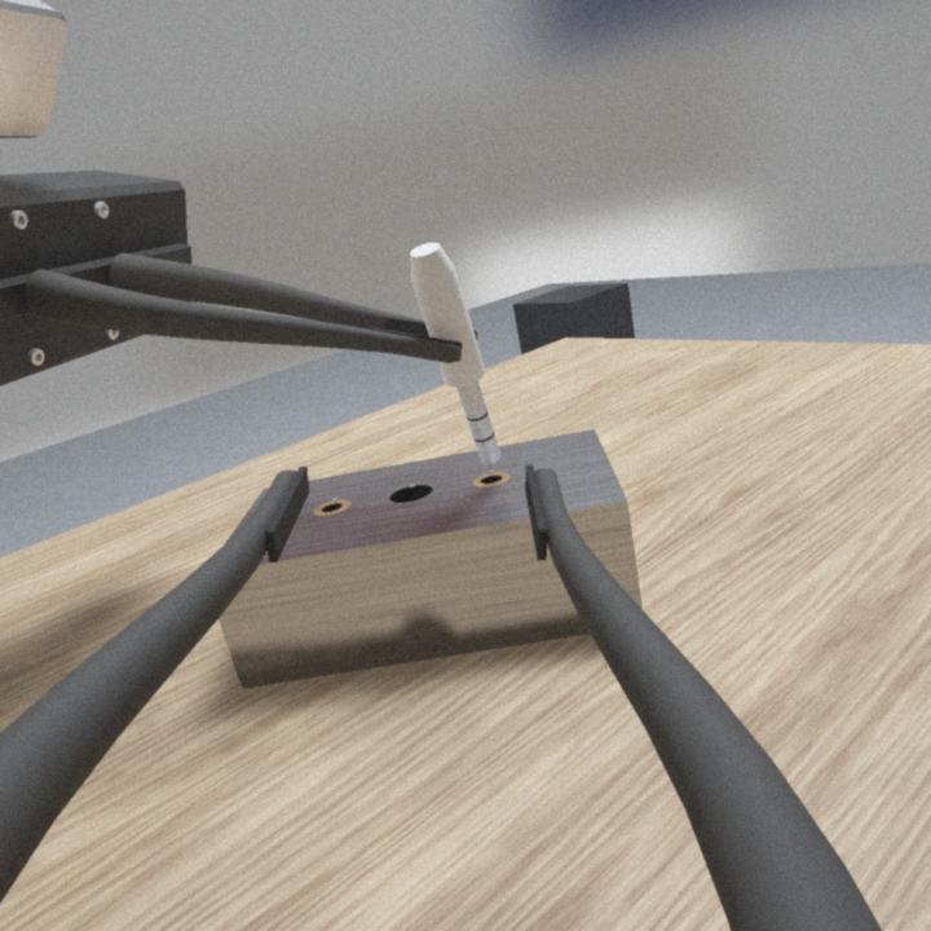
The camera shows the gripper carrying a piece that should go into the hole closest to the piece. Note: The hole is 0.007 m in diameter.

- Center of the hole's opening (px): [491, 479]
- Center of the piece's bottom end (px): [491, 459]
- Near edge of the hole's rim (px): [492, 483]
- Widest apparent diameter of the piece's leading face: 15 px
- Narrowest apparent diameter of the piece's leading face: 8 px
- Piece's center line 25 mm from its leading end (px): [469, 390]
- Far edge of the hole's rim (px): [490, 475]
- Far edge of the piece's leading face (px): [490, 455]
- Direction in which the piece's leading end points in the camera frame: [0.27, 0.78, 0.57]
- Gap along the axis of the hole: 7.8 mm
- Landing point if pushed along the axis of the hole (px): [496, 483]
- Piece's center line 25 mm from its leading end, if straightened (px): [475, 380]
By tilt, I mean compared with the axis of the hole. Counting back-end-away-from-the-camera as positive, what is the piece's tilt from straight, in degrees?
-16 degrees
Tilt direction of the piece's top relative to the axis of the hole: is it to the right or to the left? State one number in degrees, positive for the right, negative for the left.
-5
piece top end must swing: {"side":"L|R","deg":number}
{"side":"R","deg":5}
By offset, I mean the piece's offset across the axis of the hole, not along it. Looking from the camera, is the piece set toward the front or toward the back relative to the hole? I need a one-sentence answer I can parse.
It is set toward the front.
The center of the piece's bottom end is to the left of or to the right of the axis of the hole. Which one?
Right
